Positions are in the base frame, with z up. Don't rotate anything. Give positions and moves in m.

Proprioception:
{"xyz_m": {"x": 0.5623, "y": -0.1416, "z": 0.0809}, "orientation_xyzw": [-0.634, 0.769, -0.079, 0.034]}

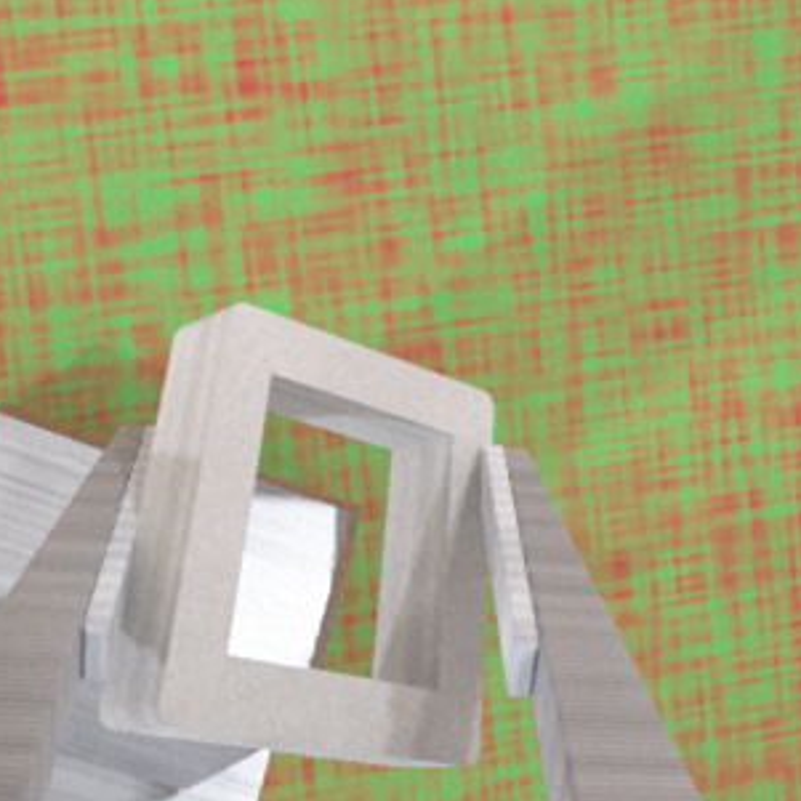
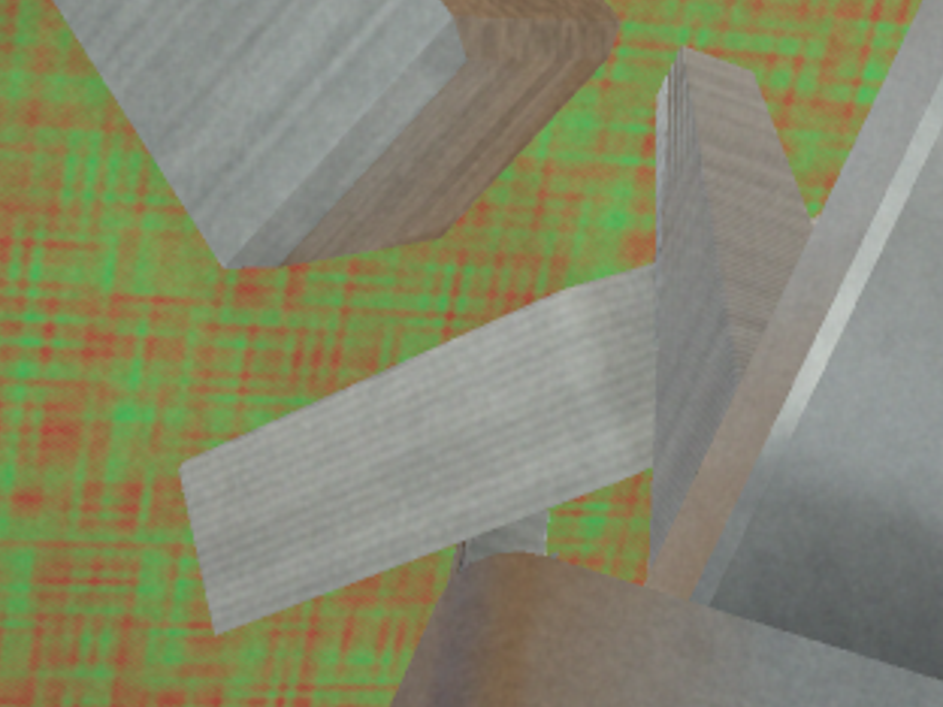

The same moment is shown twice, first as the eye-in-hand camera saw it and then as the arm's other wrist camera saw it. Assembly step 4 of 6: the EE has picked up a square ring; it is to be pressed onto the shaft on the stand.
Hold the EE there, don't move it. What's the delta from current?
{"x": 0.0000, "y": 0.0000, "z": 0.0000}
